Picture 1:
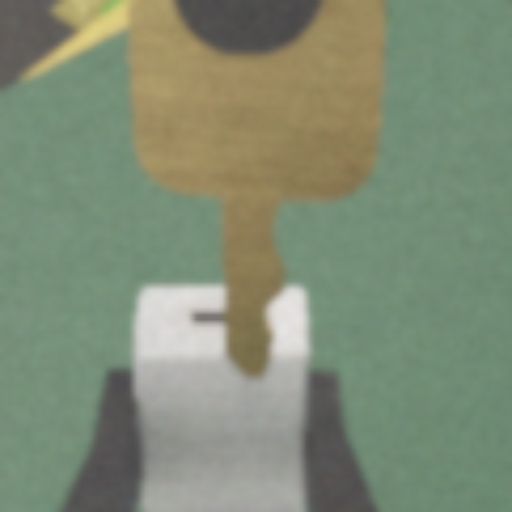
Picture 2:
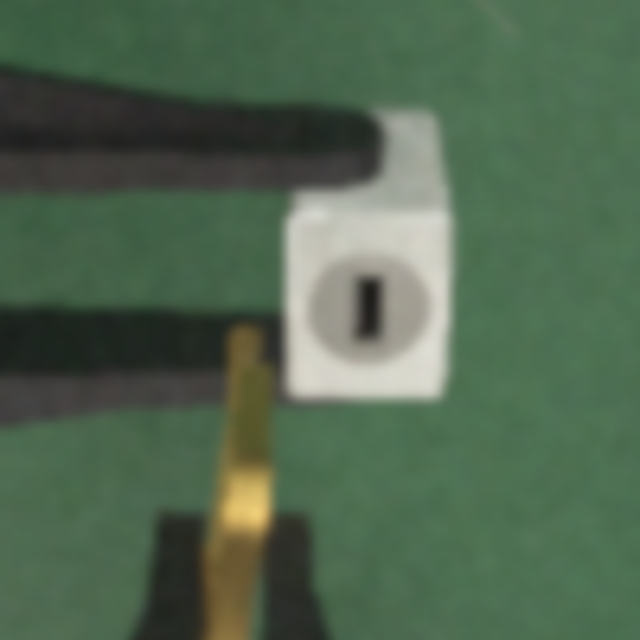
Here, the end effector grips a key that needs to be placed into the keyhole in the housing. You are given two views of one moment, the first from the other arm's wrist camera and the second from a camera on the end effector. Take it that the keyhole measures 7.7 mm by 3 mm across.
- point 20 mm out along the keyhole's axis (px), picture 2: (375, 405)

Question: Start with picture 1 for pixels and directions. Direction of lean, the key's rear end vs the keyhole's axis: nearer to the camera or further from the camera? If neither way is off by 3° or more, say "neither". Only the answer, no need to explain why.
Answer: neither
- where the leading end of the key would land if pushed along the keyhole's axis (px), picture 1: (255, 374)

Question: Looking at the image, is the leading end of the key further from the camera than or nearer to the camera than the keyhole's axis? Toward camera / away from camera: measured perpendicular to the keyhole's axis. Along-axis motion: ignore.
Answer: nearer
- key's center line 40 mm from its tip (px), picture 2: (234, 560)
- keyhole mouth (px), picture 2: (368, 309)
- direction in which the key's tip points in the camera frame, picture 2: [-0.01, -0.53, 0.84]

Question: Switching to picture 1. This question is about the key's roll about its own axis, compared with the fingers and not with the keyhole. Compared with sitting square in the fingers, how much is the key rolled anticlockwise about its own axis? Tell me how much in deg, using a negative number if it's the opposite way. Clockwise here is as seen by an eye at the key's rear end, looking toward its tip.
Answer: -7.2

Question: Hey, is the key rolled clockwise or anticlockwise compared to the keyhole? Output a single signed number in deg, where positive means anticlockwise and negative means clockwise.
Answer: -7.2

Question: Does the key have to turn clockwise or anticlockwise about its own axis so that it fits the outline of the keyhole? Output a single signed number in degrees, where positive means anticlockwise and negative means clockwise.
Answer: 7.2
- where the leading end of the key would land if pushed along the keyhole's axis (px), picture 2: (243, 343)
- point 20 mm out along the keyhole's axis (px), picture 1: (220, 167)
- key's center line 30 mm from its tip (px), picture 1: (256, 128)
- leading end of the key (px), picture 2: (243, 344)
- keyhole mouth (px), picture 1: (221, 317)
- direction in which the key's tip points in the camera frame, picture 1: [0.01, 0.82, 0.57]
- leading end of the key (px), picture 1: (255, 373)
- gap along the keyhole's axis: 0.1 mm
